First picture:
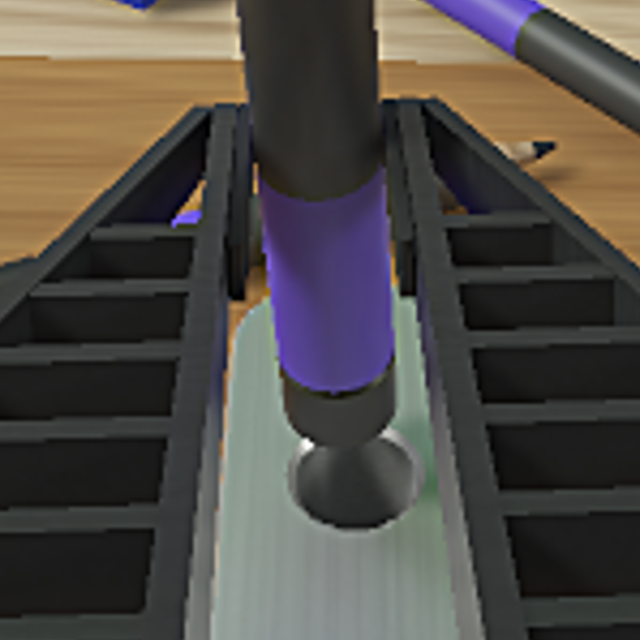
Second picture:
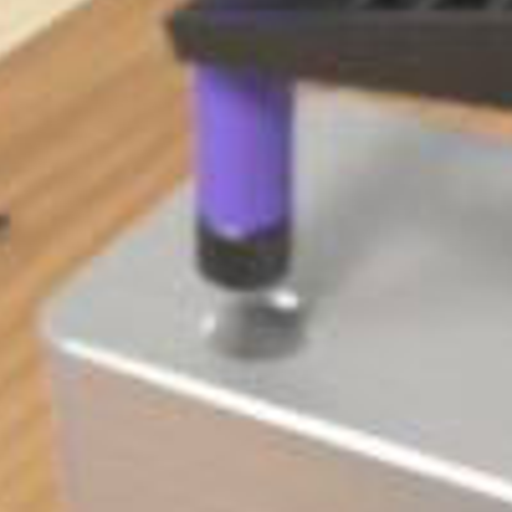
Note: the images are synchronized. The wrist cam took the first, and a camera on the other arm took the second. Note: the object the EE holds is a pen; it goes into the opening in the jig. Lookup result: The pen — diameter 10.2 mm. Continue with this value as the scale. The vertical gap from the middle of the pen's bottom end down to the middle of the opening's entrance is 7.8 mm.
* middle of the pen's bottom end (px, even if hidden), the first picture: (341, 406)
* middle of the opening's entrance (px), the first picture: (355, 474)
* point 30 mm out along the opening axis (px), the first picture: (348, 225)
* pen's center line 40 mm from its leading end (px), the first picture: (312, 79)
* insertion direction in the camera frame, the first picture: [0.03, 0.86, 0.51]
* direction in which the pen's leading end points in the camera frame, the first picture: [0.06, 0.80, 0.60]
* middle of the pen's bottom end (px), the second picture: (243, 268)
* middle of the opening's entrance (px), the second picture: (261, 327)
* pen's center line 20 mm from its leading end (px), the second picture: (244, 109)
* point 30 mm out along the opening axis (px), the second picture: (242, 79)
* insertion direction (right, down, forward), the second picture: [0.06, 0.84, 0.55]
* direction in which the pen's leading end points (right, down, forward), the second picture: [-0.01, 0.79, 0.61]
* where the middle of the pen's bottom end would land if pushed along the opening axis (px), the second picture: (248, 330)
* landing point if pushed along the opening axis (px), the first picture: (343, 466)
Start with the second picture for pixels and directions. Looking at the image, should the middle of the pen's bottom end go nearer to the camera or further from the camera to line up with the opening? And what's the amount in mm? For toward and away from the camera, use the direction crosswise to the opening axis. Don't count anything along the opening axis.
further, 0.4 mm
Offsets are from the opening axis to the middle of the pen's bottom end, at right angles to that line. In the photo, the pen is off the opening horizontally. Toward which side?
The left side
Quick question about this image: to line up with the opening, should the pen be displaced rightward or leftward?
It should be displaced rightward.
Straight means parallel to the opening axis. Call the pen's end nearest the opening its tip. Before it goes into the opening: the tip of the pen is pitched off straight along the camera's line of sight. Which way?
Away from the lens
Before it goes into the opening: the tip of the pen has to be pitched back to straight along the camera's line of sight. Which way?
Toward the lens
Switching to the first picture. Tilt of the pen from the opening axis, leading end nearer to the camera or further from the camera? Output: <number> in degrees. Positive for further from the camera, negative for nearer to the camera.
6
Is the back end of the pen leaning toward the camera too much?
Yes
